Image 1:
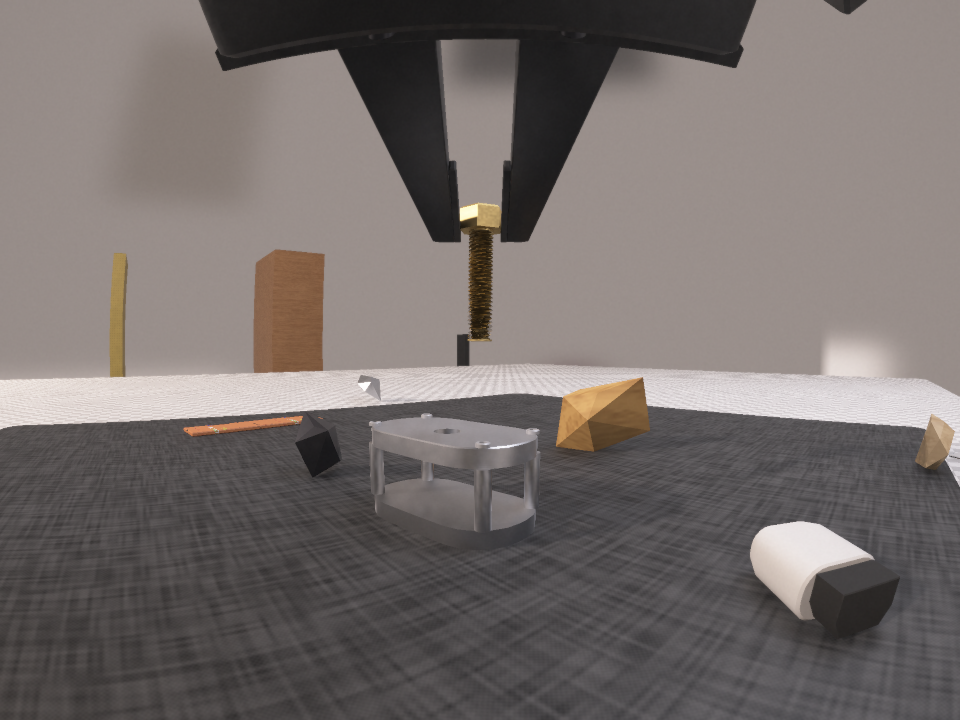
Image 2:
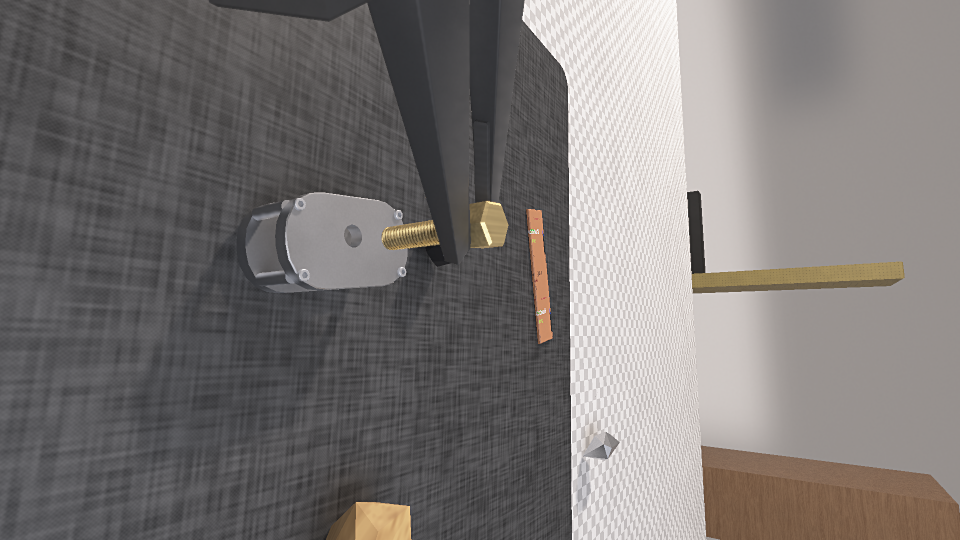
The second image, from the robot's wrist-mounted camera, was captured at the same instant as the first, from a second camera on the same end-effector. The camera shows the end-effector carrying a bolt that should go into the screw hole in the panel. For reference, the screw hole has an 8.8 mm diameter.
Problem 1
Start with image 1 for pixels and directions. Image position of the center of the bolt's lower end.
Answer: x=479, y=341
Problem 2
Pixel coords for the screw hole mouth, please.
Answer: x=447, y=431
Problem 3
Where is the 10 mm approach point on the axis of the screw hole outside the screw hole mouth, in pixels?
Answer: x=447, y=400
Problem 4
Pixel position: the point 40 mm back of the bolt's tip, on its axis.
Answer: x=481, y=216
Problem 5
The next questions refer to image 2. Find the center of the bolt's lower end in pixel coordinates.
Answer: x=389, y=238
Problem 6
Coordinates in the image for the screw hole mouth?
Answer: x=353, y=236
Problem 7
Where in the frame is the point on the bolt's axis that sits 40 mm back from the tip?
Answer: x=489, y=224
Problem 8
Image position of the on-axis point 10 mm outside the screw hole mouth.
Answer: x=371, y=233
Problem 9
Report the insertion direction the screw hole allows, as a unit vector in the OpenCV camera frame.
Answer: [-0.83, 0.07, 0.55]
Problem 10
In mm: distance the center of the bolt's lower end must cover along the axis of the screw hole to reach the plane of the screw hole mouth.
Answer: 28.9 mm
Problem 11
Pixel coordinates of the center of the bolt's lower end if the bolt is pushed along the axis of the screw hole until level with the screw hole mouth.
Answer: x=332, y=247
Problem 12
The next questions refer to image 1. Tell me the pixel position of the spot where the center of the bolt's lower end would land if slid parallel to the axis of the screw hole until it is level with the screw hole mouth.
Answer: x=479, y=433
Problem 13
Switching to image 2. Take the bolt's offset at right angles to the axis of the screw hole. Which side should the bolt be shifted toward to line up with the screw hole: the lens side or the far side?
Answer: the far side
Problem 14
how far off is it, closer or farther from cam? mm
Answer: closer, 10.5 mm
